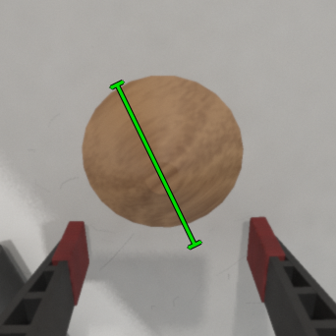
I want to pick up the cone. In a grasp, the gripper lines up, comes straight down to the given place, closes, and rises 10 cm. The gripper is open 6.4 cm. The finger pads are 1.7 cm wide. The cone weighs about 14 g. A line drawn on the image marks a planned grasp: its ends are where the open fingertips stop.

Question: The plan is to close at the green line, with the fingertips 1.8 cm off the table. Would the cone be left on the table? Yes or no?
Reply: Yes
